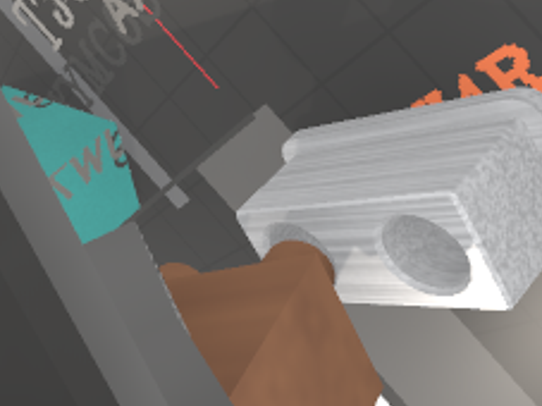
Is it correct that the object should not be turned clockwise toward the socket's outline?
Yes
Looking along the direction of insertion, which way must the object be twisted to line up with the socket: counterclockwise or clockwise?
counterclockwise
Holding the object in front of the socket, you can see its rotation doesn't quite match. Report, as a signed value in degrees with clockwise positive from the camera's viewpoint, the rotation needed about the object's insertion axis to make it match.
-3 degrees
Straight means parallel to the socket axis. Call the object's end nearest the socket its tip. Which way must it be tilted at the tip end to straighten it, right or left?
right
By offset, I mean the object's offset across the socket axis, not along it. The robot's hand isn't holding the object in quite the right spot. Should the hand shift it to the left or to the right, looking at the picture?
It should shift it to the right.
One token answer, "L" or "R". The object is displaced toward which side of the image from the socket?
L
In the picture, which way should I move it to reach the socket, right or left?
right
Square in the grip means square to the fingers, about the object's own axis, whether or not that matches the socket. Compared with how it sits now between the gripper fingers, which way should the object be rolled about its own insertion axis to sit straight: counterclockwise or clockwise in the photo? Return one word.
clockwise
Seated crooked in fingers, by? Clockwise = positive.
-4°
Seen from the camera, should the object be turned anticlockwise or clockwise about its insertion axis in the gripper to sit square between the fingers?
Clockwise
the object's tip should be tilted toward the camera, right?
yes
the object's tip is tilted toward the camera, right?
no
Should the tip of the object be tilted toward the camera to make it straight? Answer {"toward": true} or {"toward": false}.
{"toward": true}
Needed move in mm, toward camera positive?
13 mm
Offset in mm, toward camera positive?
-13 mm
